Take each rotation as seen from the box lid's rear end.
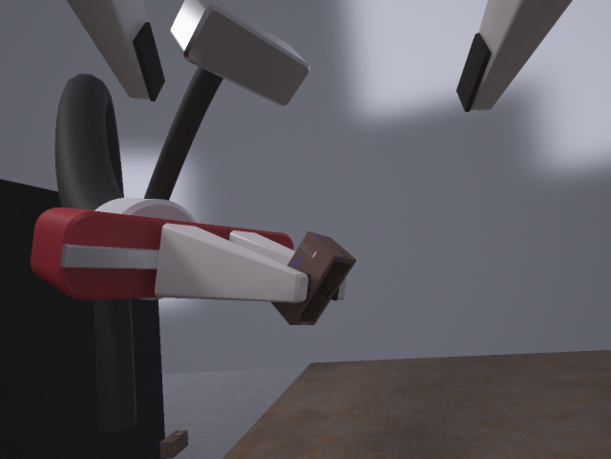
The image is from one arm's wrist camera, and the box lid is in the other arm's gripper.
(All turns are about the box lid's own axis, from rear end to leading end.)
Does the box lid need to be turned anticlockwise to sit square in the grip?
no
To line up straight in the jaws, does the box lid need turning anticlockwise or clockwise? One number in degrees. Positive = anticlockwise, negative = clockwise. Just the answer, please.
-6
